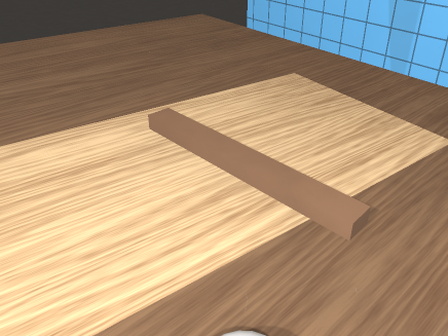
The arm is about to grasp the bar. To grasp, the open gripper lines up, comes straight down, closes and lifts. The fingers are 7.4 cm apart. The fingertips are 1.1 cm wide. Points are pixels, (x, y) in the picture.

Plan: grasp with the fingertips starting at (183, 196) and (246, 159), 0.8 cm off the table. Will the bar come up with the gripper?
No.
